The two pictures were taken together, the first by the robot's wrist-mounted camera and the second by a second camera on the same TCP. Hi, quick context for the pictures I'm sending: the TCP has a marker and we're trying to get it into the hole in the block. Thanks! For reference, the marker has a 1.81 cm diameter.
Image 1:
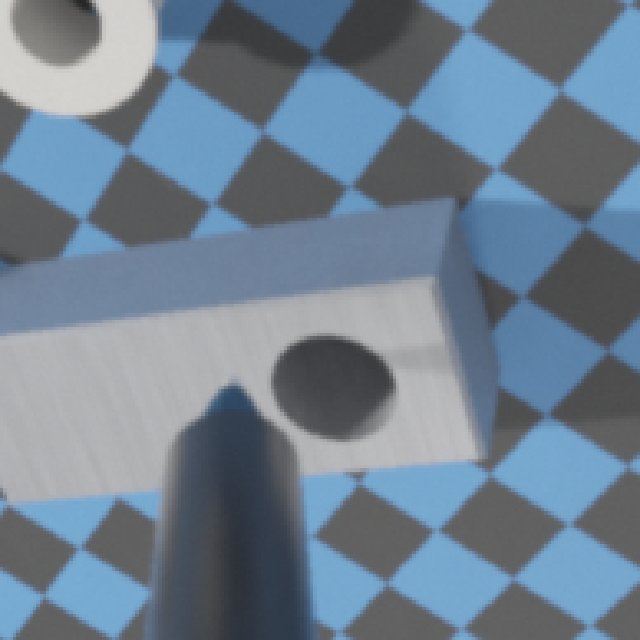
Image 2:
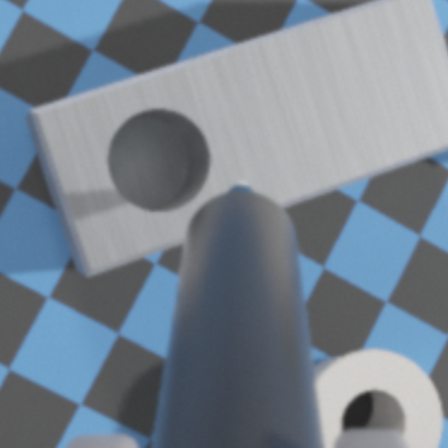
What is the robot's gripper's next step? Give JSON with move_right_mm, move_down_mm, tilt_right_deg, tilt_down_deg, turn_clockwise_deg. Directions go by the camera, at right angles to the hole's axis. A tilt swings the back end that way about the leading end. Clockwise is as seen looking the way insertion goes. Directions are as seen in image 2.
{"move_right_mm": -14.4, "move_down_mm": -4.9, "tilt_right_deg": 12, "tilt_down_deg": -16, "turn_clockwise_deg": 0}
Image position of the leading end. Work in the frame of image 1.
[232, 380]
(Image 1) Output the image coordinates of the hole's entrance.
[333, 389]
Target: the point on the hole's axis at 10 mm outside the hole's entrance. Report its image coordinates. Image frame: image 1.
[322, 427]
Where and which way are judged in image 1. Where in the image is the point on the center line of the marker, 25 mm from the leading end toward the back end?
[232, 443]
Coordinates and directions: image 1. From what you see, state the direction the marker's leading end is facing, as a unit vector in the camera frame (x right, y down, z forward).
[0.01, -0.25, 0.97]
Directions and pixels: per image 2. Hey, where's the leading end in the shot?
[241, 185]
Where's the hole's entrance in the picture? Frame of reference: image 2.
[159, 160]
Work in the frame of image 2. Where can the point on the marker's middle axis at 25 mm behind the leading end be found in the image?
[240, 225]
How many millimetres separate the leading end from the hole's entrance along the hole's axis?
8.5 mm
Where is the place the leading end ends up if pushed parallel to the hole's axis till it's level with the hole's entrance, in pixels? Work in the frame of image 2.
[231, 185]
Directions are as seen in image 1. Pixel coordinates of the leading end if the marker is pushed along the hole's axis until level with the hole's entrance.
[244, 349]
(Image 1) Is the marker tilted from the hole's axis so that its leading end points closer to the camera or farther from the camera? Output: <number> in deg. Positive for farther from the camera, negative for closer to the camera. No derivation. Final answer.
19
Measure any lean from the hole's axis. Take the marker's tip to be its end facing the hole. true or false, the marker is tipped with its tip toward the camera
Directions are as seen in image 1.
false
